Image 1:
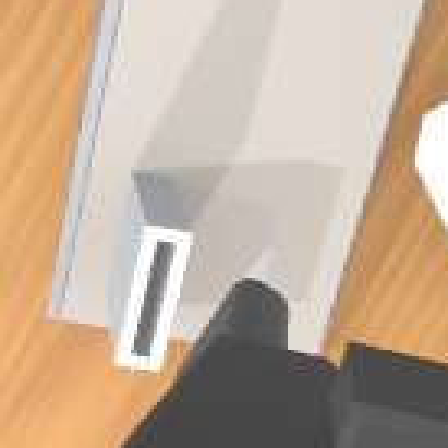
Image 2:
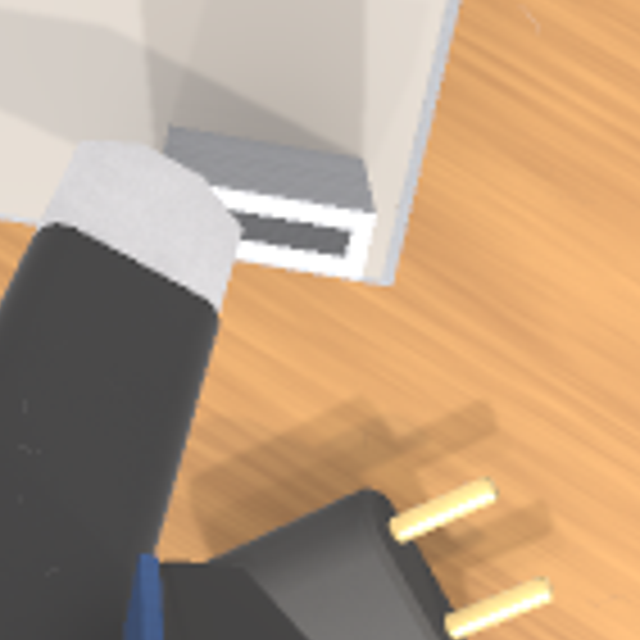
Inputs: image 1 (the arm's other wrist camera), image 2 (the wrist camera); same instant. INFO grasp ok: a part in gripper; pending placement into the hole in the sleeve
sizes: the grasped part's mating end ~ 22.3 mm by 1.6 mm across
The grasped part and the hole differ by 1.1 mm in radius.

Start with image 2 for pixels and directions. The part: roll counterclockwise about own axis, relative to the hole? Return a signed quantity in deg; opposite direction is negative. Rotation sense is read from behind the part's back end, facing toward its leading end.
-19
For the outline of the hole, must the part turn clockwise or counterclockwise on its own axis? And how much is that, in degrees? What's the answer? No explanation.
counterclockwise, 19°
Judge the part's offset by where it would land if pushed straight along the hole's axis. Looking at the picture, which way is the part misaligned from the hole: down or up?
Up
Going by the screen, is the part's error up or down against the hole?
The error is up on the screen.
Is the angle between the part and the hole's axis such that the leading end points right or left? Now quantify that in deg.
right, 6°
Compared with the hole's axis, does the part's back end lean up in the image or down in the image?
down
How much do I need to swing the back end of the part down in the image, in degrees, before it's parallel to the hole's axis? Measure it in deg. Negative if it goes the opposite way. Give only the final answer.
-12
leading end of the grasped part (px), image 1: (241, 287)
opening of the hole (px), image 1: (153, 300)
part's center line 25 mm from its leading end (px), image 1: (234, 327)
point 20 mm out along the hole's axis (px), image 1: (163, 343)
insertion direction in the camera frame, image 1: [-0.16, -0.49, 0.85]
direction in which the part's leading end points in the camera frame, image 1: [0.03, -0.38, 0.92]
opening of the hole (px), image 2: (259, 228)
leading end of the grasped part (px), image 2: (169, 162)
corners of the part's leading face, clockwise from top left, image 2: (140, 142), (202, 176), (199, 181), (137, 147)
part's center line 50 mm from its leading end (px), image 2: (91, 368)
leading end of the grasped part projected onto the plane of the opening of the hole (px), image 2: (177, 128)
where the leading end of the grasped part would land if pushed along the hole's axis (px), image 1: (226, 247)
